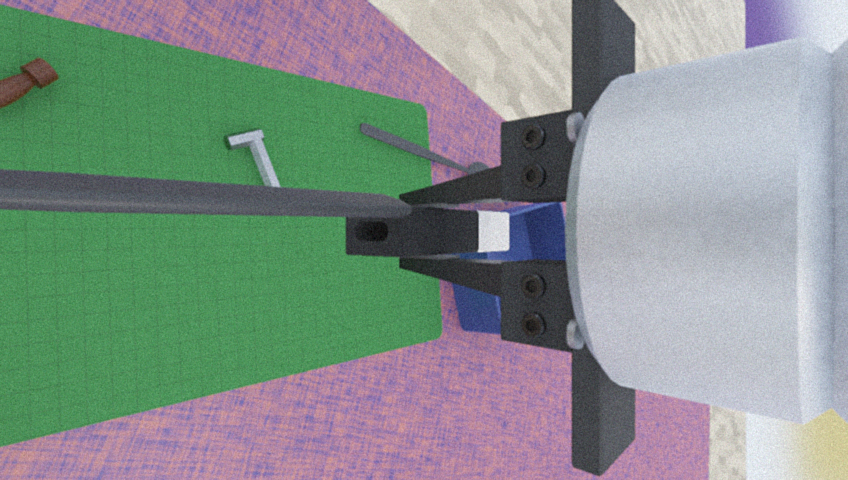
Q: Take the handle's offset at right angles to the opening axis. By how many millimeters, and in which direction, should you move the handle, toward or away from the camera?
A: 12.0 mm away from the camera
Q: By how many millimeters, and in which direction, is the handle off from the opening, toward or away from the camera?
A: 12.0 mm toward the camera
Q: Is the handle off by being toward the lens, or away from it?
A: Toward the lens, 12.0 mm.
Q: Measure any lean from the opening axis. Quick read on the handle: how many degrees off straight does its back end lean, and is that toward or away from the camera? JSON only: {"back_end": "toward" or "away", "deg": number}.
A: {"back_end": "away", "deg": 5}
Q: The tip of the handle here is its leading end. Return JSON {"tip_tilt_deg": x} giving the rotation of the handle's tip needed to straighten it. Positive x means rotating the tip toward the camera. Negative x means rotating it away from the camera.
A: {"tip_tilt_deg": -5}
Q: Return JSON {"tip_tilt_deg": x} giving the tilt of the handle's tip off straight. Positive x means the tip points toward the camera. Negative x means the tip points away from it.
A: {"tip_tilt_deg": 5}
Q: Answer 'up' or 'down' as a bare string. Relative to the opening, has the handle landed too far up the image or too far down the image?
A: up
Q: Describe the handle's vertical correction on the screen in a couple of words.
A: Move it down
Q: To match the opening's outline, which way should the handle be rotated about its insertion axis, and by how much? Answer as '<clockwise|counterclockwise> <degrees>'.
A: counterclockwise 24
